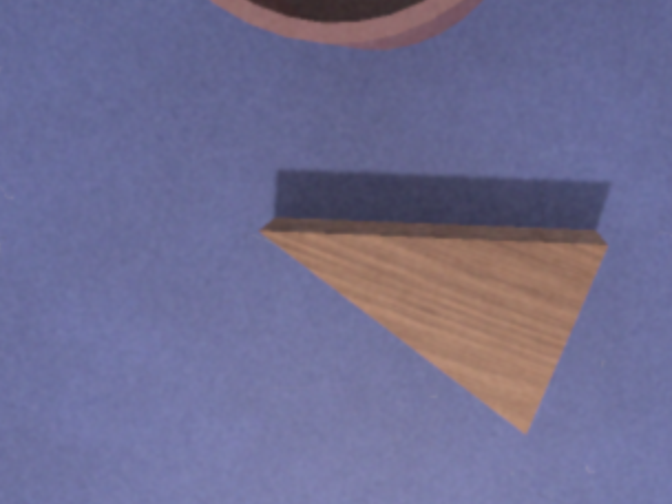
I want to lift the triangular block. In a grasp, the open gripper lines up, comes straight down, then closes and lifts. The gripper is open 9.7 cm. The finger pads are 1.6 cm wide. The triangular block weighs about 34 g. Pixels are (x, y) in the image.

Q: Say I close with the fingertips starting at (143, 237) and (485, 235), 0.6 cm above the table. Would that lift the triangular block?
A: No
